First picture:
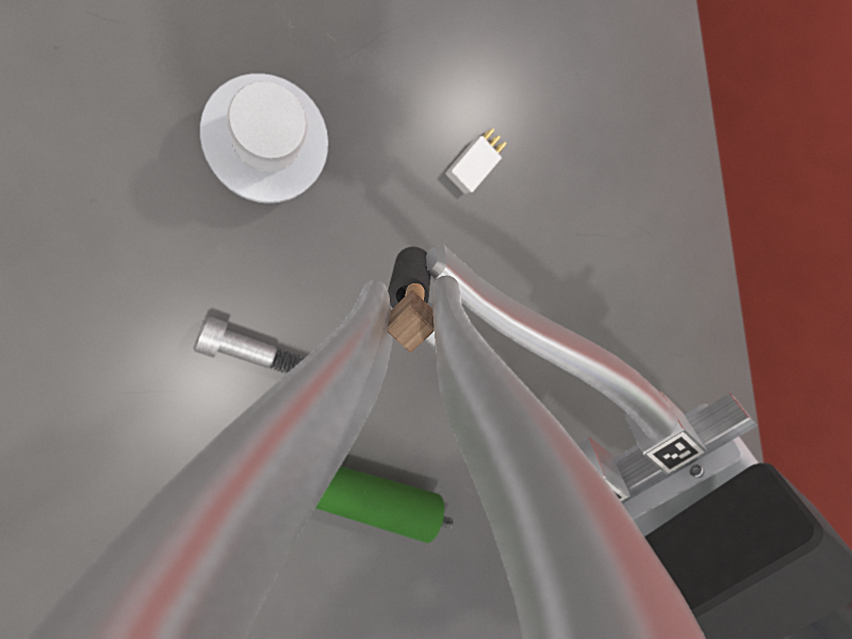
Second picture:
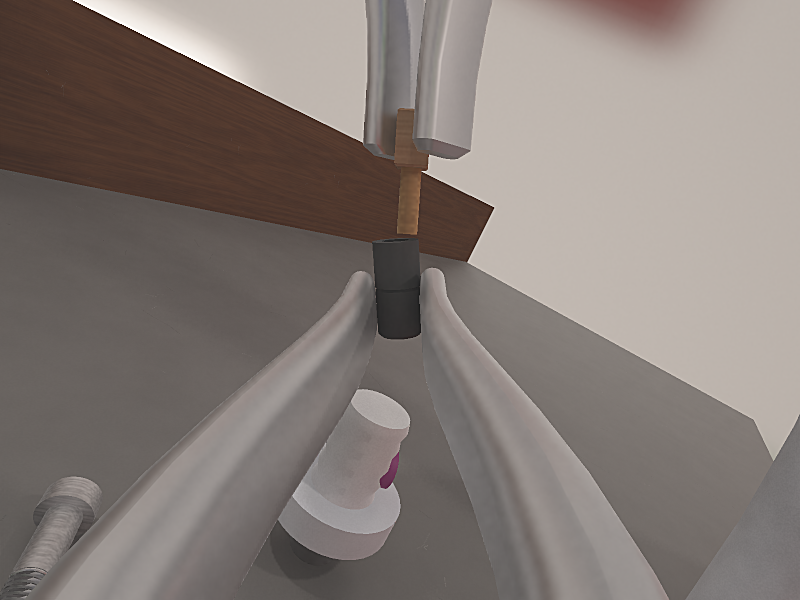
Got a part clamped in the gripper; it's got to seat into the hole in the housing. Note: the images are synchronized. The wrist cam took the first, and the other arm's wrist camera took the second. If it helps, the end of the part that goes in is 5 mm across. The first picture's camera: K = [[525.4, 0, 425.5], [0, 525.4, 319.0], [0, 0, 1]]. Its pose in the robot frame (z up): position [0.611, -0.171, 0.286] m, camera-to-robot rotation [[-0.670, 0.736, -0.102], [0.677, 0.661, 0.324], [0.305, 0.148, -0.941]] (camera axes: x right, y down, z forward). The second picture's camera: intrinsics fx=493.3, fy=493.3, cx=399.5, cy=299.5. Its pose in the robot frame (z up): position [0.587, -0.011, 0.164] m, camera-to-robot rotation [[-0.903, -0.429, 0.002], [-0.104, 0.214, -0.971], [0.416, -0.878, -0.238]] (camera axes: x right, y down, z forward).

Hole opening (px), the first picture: (408, 296)
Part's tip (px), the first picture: (415, 291)
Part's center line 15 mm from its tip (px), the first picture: (412, 310)
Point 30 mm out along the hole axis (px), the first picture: (398, 354)
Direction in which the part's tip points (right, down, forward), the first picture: [0.02, -0.35, 0.94]
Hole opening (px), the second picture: (395, 240)
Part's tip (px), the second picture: (406, 233)
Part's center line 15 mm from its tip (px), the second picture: (411, 171)
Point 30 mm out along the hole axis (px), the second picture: (387, 111)
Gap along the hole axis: 1.4 mm
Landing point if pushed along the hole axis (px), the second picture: (407, 239)
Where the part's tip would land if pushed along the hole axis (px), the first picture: (415, 289)
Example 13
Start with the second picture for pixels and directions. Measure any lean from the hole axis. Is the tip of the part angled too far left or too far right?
Too far left
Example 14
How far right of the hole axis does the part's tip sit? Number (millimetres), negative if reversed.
2.9
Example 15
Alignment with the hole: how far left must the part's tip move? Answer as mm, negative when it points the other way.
2.9
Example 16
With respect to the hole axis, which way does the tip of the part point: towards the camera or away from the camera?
Towards
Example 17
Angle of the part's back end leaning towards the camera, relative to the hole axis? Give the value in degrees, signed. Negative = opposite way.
-4.3
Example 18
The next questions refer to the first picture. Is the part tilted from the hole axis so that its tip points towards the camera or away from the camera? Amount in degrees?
8.2° away
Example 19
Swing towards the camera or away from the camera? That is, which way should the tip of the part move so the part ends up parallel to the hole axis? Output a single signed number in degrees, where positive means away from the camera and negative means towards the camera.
-8.2
